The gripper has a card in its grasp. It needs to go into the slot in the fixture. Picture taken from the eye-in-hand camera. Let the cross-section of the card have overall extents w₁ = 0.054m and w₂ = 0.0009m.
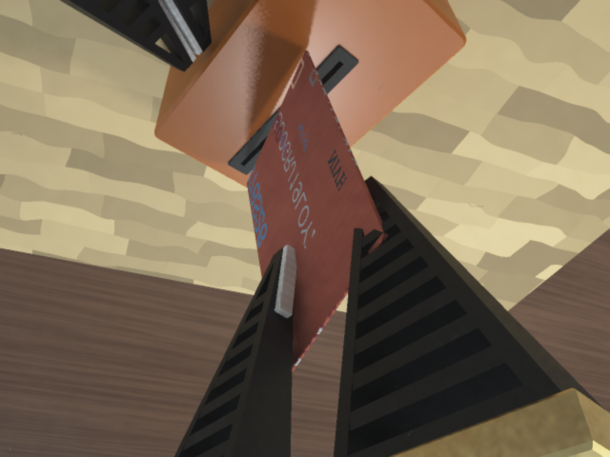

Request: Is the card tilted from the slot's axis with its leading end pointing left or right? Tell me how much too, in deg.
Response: Left, 8 deg
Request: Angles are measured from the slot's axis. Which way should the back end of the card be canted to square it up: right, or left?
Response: It should be canted left.
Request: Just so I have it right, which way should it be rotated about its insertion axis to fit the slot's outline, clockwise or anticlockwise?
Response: Clockwise
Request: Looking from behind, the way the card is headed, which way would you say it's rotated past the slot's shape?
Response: Counterclockwise.
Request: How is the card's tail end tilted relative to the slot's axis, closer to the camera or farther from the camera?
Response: Closer
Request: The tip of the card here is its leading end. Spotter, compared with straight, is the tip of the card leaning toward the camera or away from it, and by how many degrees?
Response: Away from the camera, 6°
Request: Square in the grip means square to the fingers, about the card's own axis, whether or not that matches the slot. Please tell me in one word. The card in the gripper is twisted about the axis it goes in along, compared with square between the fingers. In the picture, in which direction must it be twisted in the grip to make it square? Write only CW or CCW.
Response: CW
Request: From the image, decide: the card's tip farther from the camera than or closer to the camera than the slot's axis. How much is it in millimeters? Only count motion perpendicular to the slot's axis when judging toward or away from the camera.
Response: Closer, 1.2 mm
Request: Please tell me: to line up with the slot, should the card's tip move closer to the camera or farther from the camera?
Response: Farther
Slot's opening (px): (287, 118)
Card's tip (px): (274, 122)
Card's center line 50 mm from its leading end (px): (299, 217)
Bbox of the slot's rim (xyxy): [241, 61, 342, 165]
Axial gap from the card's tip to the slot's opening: 4.0 mm
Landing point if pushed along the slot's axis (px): (274, 115)
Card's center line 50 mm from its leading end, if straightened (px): (275, 231)
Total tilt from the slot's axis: 10 deg
